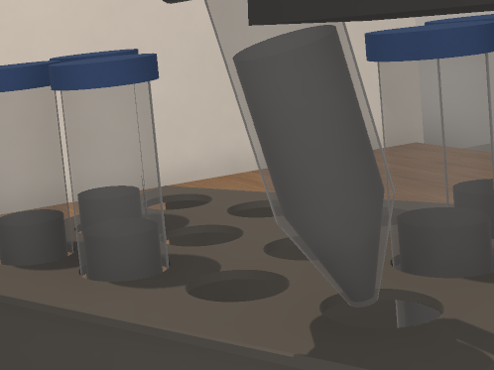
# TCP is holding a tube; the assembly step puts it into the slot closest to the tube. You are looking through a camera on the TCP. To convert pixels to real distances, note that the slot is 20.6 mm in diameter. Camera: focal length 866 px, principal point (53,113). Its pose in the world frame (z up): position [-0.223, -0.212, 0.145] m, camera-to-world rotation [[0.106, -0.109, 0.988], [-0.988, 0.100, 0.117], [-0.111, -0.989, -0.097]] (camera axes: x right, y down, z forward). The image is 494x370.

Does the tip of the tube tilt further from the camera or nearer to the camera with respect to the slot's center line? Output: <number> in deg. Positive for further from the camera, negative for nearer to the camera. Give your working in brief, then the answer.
If it were straight, the tube would be seen about 71° from end-on
It's seen about 64° from end-on
Its upper end leans 71 - 64 = 7° nearer to the camera, so its tip points further from the camera
Answer: 7
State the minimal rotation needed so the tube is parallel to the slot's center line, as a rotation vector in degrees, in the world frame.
[13, 5, 0]
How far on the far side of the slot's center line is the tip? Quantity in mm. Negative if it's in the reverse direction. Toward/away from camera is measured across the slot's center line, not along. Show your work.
Tip at (363,300), slot at (380,307)
Gap along the axis ≈ 3.1 mm
Pushed straight in, it lands at (364,317)
Its miss has a component of 10.8 px nearer to the camera
Scale that way ≈ 2.0 px/mm
Offset = 10.8 / 2.0 = 5.4 mm
Answer: -5.4
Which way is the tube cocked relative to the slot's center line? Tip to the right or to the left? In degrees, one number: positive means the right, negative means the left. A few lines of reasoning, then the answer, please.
Tip at (363,300)
30 mm back along its center line: (312,136)
If it were straight, that would be at (349,125)
The difference has a component of 36.8 px to the left
At about 6.35 px/mm, that's 36.8 / 6.35 = 5.8 mm
Its upper end leans asin(5.8 / 30) = 11° that way, so its tip points to the right
Answer: 11
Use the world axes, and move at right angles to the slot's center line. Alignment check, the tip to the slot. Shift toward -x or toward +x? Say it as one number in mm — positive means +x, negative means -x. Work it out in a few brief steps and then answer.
Move to the right ≈ 2.7 mm, along [-0.22, -0.98, 0.00]
Move further from the camera ≈ 5.4 mm, along [0.98, -0.22, 0.00]
x: 2.7 × -0.22 + 5.4 × 0.98 = 4.7 mm
Answer: 4.7
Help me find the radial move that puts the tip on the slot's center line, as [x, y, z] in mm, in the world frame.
[4.7, -3.8, 0.0]
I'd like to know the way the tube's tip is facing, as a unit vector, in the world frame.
[0.09, -0.22, -0.97]
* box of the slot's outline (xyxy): [319, 288, 444, 328]
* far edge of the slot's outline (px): (378,288)
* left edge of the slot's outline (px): (319,307)
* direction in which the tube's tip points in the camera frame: [0.33, 0.93, 0.16]
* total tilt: 14°
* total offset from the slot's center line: 6.0 mm
